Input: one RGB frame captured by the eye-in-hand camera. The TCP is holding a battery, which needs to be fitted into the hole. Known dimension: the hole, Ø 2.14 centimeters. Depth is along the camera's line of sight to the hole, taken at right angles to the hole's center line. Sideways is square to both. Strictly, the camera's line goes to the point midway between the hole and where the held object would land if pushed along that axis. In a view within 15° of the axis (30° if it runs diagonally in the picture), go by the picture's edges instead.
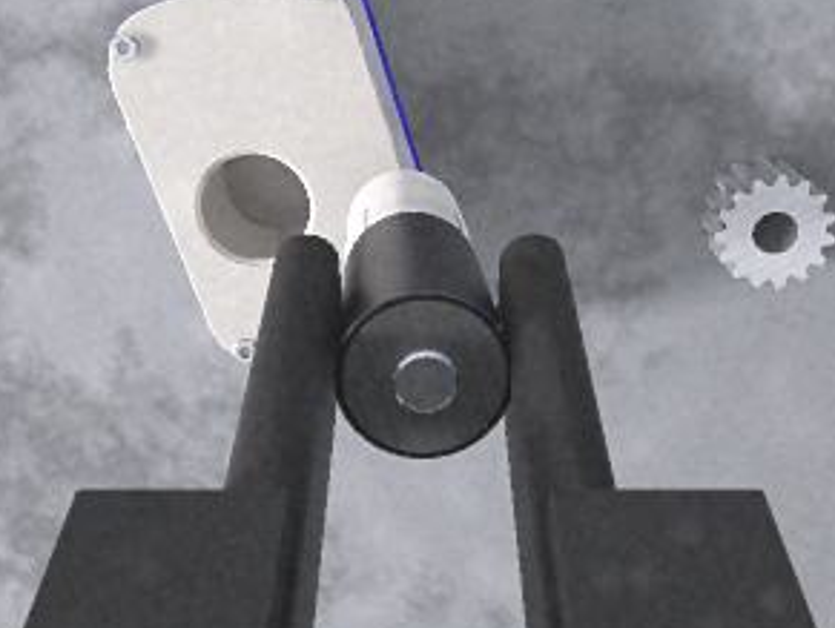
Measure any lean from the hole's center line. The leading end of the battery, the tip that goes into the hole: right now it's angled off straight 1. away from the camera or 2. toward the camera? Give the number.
1

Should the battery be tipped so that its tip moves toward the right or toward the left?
Its tip should move toward the right.

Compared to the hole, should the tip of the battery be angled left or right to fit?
Right.

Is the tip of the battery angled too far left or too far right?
Too far left

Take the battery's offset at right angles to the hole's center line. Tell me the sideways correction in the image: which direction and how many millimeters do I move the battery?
Left, 27.7 mm

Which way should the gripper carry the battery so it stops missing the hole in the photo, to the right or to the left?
It should carry it to the left.
